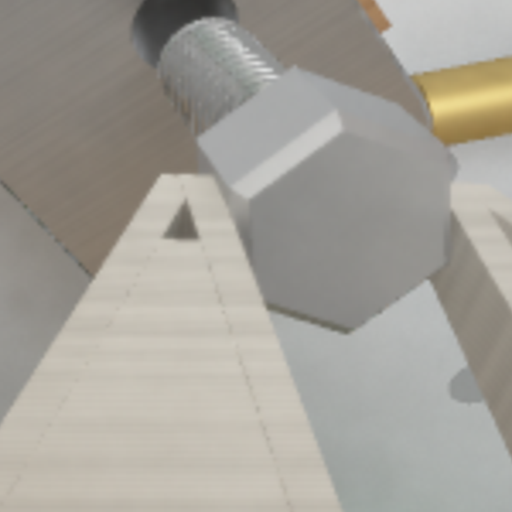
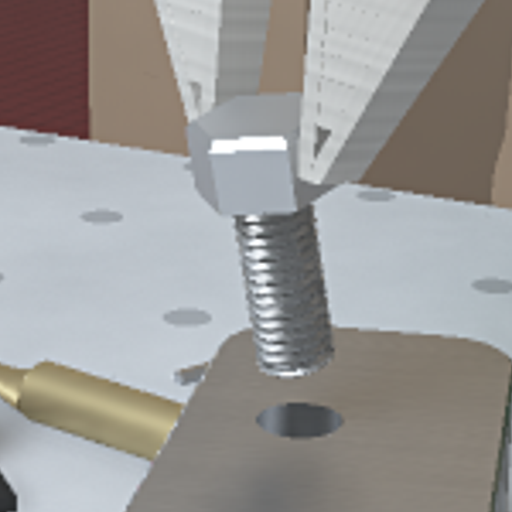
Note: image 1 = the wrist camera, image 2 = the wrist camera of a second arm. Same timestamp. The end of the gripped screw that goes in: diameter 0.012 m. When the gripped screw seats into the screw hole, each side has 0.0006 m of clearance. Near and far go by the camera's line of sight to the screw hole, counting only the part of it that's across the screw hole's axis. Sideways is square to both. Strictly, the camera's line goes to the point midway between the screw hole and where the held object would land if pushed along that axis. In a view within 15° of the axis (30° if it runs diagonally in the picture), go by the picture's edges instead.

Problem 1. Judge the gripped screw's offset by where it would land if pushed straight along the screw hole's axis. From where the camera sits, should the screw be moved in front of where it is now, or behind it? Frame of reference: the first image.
behind

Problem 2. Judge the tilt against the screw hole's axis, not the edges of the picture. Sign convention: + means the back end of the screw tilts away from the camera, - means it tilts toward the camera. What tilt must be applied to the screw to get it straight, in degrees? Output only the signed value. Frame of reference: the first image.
+9.9

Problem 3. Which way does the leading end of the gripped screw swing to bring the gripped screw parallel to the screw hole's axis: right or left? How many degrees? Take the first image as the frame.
Right, 6.4°

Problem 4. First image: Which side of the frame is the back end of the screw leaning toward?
Right
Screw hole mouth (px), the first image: (184, 26)
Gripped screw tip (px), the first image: (207, 65)
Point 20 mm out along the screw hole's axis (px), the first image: (229, 121)
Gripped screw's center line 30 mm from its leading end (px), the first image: (305, 182)
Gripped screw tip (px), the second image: (296, 358)
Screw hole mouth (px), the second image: (299, 420)
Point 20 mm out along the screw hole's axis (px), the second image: (303, 296)
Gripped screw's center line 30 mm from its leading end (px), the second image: (268, 177)
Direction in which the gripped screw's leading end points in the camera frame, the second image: [0.09, 0.90, 0.42]
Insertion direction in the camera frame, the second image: [-0.06, 0.95, 0.29]
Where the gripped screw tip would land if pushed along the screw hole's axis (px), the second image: (294, 421)
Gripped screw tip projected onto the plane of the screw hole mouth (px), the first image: (186, 19)

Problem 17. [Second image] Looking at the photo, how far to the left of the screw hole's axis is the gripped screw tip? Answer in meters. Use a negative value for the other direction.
+0.0008

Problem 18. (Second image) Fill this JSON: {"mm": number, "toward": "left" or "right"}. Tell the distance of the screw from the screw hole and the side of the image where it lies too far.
{"mm": 0.8, "toward": "left"}

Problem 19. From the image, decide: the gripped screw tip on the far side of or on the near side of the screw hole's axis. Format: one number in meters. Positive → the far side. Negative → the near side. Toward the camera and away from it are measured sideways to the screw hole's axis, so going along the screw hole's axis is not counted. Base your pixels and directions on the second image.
-0.0007
